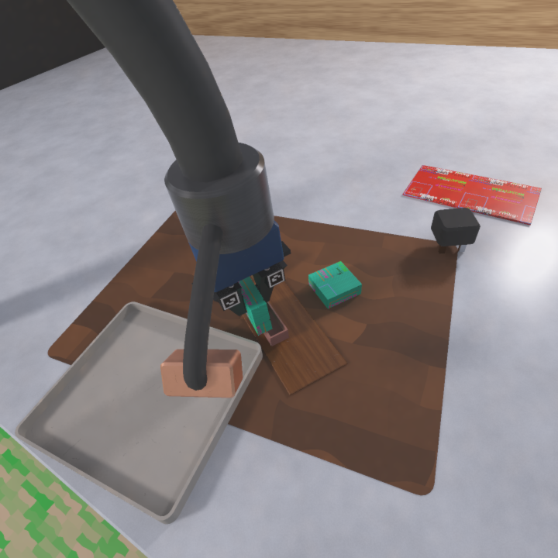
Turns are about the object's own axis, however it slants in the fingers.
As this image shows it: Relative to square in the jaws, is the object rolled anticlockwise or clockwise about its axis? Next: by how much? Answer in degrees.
2 degrees clockwise
